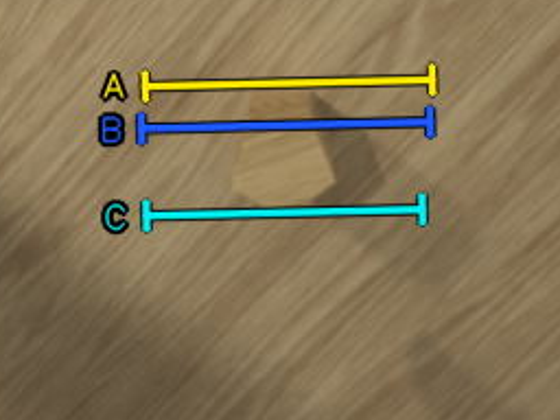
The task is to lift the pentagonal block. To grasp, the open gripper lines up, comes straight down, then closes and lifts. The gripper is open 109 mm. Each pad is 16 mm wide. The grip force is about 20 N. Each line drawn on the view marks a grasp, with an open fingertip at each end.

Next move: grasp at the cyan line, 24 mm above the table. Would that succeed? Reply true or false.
false
